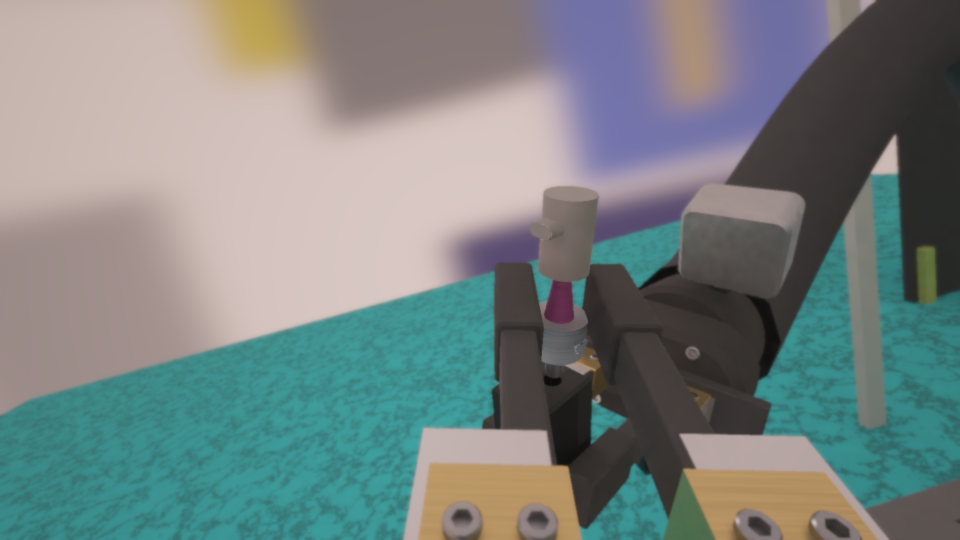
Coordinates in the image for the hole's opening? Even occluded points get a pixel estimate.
(551, 379)
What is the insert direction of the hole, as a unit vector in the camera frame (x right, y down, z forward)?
[0.09, 0.91, 0.41]
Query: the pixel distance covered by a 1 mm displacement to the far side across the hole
2.4
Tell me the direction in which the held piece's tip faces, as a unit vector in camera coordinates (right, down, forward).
[-0.01, 0.90, 0.44]
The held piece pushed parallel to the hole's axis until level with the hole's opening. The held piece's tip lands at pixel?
(553, 386)
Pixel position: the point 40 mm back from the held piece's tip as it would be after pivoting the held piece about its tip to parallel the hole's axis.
(549, 224)
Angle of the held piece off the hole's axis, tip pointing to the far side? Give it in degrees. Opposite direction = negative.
0.7
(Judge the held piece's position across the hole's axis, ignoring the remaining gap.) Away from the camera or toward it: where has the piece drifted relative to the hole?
Toward it
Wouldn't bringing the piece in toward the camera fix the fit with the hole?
No
